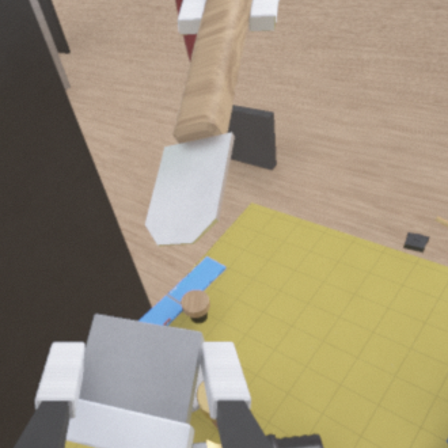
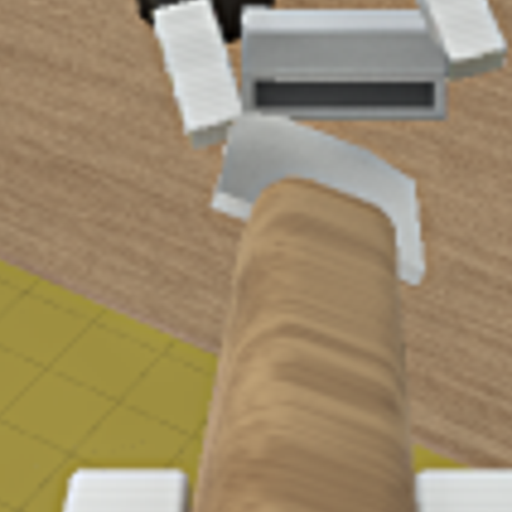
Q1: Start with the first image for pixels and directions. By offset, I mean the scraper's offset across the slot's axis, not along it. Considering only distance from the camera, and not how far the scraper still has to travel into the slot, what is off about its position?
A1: It is too close to the camera
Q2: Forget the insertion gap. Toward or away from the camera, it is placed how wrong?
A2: Too much toward the camera
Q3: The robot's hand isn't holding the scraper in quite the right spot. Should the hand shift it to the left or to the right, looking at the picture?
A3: It should shift it to the left.
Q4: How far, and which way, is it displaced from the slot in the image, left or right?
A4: 2 mm right
